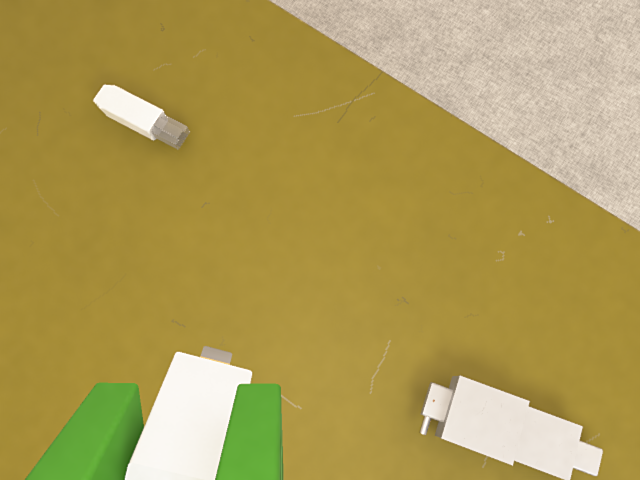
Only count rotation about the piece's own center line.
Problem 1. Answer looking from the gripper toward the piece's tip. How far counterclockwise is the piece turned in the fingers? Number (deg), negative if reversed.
-17
